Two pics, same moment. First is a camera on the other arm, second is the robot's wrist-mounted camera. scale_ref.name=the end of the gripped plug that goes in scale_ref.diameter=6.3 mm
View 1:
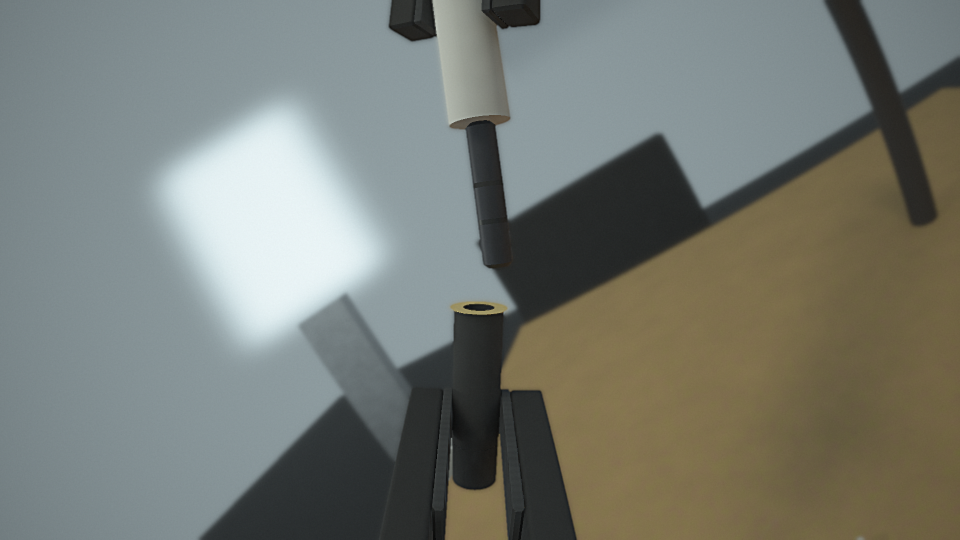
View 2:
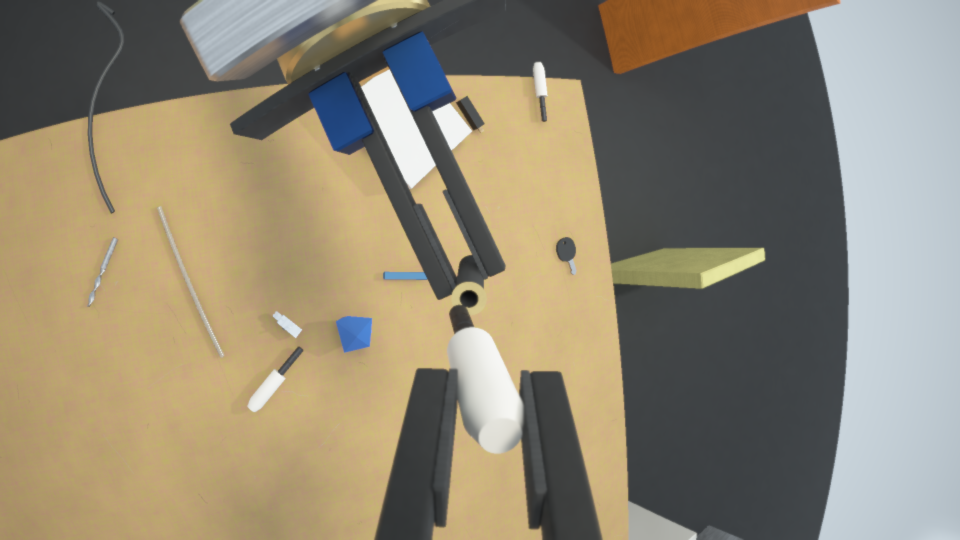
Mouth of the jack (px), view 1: (478,307)
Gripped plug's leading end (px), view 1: (498,267)
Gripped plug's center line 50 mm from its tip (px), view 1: (467,34)
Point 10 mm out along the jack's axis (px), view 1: (480,259)
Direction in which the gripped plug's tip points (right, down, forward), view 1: [0.13, 0.98, 0.12]
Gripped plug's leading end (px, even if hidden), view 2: (458,312)
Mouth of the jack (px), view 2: (469,298)
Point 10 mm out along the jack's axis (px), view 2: (468,308)
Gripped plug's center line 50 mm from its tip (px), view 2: (482,384)
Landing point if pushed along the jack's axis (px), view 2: (459,304)
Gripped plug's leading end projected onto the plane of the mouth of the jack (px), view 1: (497,307)
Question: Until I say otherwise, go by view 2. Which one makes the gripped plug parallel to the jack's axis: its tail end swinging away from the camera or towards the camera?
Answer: Away
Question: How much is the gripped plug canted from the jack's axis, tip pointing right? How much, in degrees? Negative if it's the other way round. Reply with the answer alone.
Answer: -9
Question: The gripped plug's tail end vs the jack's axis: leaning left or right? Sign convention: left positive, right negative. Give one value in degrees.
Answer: -9
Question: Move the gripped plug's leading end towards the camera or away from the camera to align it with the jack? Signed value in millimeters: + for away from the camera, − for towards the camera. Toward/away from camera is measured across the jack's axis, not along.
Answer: -2.3
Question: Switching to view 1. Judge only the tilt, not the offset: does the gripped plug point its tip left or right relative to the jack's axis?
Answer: Right
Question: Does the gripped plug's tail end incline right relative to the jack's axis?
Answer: No
